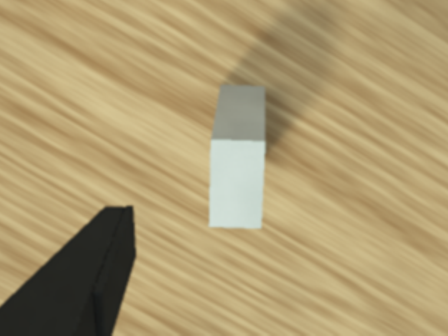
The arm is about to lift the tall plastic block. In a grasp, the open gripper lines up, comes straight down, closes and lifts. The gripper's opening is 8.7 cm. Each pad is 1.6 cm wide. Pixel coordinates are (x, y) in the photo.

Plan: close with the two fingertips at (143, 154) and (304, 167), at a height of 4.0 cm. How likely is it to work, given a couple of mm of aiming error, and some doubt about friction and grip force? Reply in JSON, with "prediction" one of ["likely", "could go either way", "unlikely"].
{"prediction": "likely"}
